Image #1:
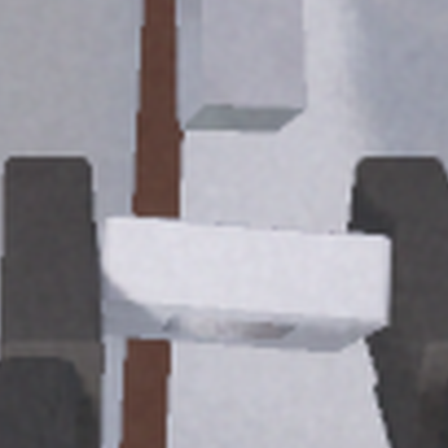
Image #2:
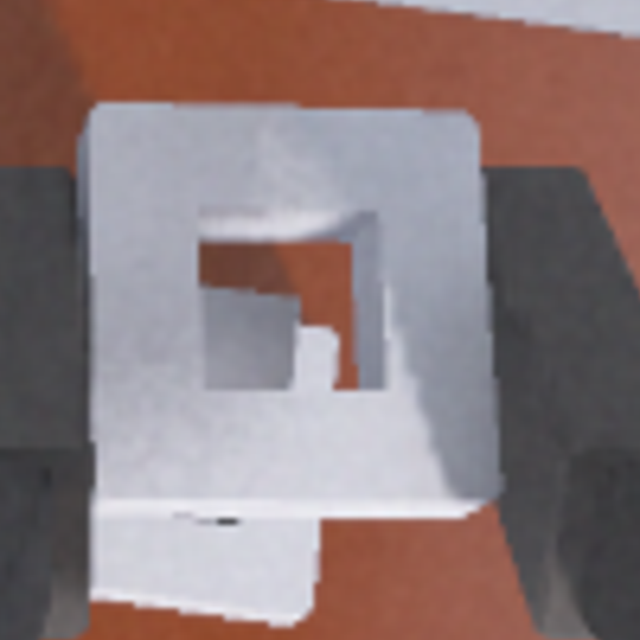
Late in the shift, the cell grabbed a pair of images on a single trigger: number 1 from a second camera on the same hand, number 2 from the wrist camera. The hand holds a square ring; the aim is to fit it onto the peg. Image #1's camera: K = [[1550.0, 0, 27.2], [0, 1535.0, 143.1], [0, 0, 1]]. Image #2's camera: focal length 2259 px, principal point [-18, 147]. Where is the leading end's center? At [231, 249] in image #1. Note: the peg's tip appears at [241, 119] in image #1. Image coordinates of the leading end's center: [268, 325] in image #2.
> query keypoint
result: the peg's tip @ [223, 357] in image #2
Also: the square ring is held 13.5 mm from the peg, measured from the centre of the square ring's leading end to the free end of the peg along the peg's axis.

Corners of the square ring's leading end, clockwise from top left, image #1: [105, 213], [394, 235], [337, 280], [93, 261]
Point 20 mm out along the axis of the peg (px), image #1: [248, 315]
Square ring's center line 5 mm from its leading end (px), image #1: [228, 299]
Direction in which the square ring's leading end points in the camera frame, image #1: [0.08, -0.97, 0.24]
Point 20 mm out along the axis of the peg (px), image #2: [255, 289]
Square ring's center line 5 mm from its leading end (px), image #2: [283, 308]
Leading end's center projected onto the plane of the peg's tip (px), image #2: [245, 368]
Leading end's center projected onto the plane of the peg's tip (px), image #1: [226, 117]
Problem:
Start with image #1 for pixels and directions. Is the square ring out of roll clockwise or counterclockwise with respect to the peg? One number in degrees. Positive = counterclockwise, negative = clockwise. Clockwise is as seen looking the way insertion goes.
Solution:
8
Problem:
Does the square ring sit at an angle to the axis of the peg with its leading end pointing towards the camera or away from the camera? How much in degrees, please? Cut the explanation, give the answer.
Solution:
1° away
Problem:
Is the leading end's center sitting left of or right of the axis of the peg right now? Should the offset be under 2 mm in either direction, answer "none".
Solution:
none
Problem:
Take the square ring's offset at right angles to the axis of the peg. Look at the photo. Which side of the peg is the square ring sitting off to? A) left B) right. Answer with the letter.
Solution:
A
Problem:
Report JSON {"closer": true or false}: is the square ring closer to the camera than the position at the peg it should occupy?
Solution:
{"closer": true}
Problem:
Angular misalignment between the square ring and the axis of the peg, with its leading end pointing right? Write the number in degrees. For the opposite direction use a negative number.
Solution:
4
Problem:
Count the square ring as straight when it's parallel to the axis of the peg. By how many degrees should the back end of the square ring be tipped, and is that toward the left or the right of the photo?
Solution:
4°, toward the right.
